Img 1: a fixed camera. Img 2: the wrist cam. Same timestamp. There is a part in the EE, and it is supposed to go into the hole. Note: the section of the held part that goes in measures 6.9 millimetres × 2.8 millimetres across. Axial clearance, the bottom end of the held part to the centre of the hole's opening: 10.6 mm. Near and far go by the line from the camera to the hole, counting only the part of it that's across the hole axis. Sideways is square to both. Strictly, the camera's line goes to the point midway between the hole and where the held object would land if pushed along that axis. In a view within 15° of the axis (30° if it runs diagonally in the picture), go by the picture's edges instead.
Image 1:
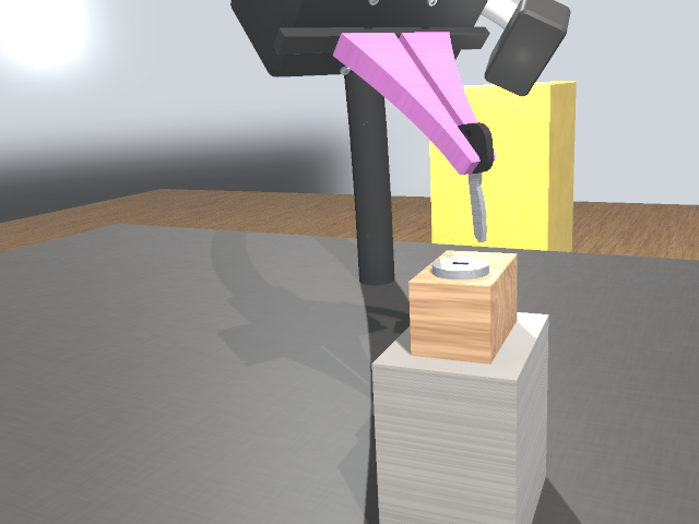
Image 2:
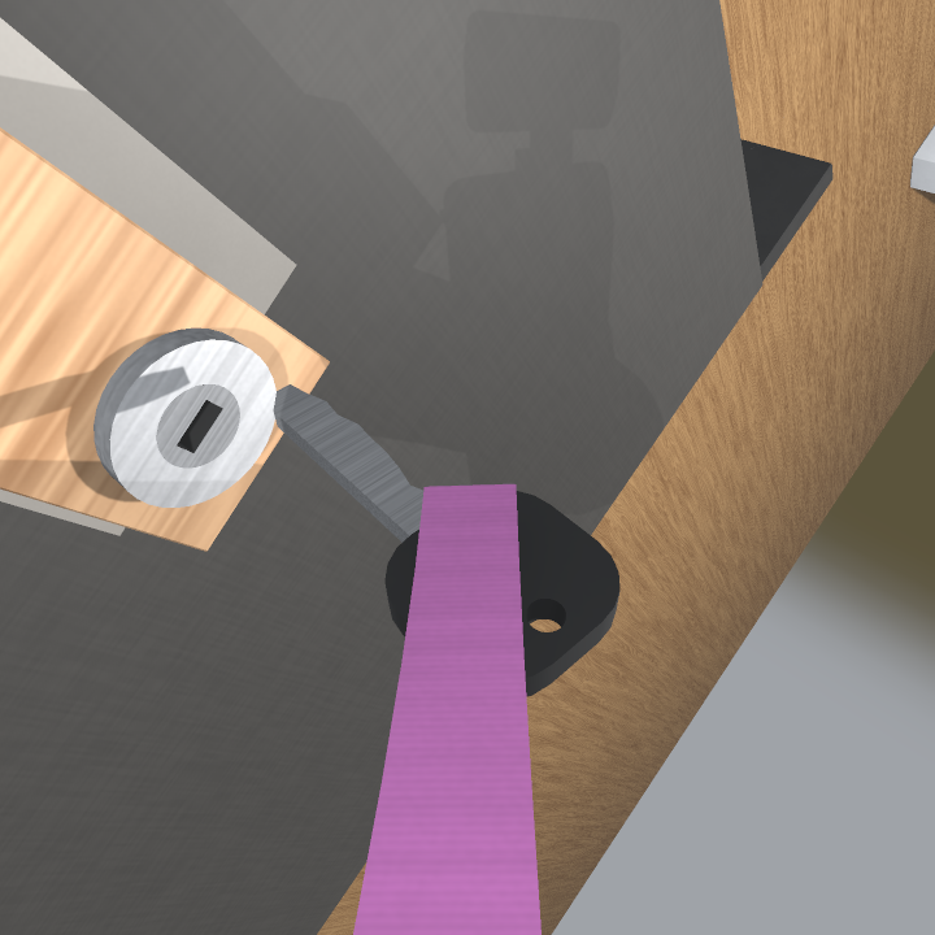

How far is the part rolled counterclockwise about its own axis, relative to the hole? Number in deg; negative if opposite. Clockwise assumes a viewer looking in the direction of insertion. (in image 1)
-34

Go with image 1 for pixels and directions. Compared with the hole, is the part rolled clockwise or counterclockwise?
clockwise

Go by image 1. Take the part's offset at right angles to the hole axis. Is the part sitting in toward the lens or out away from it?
in

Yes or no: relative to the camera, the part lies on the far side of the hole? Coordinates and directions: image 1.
No

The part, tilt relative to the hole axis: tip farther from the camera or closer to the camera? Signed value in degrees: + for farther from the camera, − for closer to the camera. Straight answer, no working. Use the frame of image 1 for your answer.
-1

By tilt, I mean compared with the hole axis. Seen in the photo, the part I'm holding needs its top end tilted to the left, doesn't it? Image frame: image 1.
No

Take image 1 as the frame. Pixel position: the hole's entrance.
(460, 263)

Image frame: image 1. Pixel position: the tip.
(482, 241)

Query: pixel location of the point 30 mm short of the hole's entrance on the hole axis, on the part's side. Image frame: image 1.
(459, 198)

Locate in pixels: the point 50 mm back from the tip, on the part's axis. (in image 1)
(470, 129)

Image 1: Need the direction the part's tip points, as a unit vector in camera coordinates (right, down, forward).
[0.14, 0.97, 0.20]

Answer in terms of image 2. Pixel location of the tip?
(285, 395)

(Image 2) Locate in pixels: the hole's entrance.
(199, 426)

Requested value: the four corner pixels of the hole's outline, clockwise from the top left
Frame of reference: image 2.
(206, 399), (223, 408), (193, 453), (175, 445)

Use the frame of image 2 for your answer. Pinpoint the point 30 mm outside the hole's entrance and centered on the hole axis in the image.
(336, 532)

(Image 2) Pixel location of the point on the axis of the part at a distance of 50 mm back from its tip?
(557, 635)

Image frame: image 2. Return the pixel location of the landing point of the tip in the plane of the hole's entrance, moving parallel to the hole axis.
(239, 364)

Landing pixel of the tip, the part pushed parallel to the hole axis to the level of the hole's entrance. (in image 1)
(482, 264)

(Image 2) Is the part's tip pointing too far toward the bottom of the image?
No

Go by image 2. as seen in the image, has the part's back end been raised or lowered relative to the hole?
it's been lowered.
